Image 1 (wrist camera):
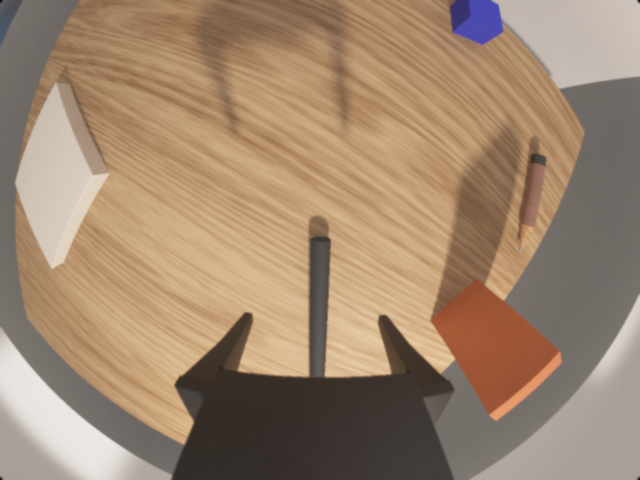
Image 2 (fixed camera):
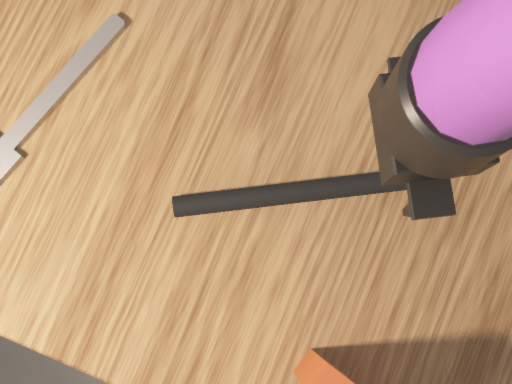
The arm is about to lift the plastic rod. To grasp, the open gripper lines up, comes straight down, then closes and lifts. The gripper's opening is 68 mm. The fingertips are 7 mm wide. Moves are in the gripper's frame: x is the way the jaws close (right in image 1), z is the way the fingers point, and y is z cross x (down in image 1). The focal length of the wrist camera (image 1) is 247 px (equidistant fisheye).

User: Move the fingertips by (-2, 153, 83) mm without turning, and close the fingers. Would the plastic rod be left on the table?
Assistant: No

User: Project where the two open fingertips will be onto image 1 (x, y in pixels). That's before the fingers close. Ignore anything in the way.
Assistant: (283, 383) and (342, 384)

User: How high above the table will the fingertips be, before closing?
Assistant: 5 mm

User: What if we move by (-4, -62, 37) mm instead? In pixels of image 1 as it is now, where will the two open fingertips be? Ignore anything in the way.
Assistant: (255, 192) and (368, 194)

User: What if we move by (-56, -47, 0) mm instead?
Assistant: (150, 231) and (268, 232)

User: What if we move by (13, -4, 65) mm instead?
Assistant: (288, 265) and (376, 266)

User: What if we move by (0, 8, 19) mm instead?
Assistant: (261, 309) and (370, 311)
